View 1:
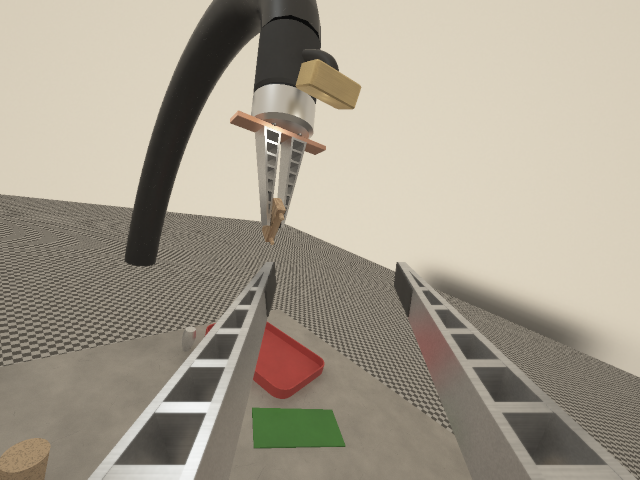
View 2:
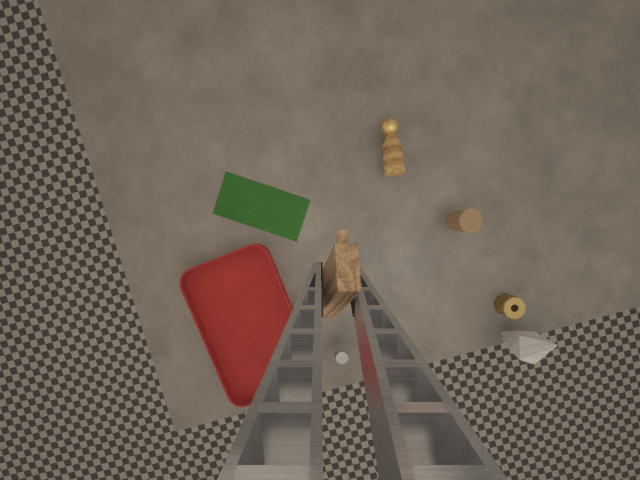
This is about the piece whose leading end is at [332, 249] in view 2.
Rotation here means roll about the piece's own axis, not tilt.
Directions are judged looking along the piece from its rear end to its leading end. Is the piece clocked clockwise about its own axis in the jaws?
Yes
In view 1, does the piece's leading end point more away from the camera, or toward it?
Toward
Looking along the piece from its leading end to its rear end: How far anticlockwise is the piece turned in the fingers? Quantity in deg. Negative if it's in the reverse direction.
9
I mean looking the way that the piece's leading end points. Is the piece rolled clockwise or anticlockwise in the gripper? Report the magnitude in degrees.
Clockwise, 9 degrees
